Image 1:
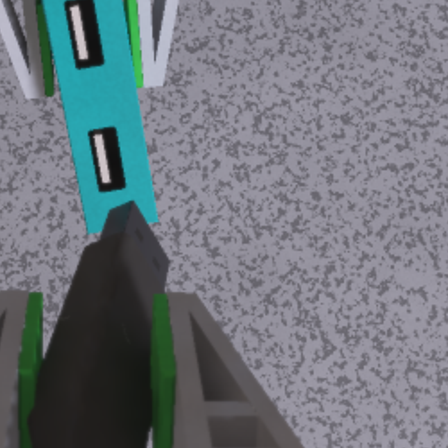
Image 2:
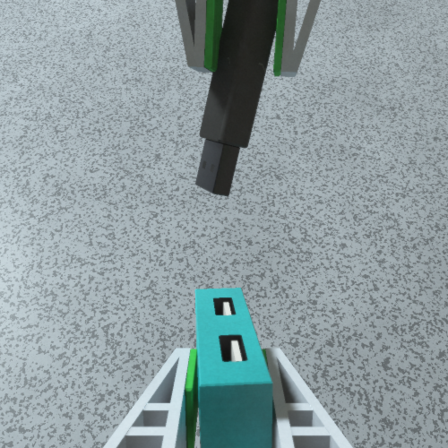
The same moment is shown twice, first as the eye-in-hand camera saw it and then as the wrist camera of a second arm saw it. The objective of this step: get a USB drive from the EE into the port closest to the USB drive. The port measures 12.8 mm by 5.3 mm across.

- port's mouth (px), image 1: (107, 159)
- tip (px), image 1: (139, 235)
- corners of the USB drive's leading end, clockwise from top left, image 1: (108, 209), (133, 198), (171, 261), (145, 271)
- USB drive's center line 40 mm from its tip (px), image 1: (92, 409)
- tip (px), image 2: (211, 190)
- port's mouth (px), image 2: (224, 305)
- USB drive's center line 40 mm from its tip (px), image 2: (249, 22)
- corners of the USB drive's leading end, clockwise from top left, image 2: (194, 184), (210, 187), (229, 196), (212, 193)
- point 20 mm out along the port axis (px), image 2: (223, 231)
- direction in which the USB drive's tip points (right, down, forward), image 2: [-0.23, 0.95, 0.20]
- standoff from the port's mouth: 30.6 mm
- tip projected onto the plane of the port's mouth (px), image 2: (212, 306)
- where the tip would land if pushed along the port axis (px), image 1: (123, 157)

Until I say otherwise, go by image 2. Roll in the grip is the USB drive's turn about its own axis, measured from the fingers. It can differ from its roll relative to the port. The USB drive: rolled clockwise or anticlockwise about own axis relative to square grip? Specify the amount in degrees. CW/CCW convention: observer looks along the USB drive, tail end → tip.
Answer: anticlockwise, 30 degrees

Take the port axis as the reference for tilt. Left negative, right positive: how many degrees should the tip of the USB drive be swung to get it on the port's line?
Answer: 14°

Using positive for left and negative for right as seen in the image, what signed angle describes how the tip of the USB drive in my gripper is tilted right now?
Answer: 14°

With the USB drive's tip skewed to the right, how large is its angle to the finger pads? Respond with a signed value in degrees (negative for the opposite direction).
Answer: -10

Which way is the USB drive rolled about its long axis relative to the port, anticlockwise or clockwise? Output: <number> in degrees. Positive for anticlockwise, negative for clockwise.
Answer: 20

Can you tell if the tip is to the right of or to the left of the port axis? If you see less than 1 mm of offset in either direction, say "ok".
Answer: left
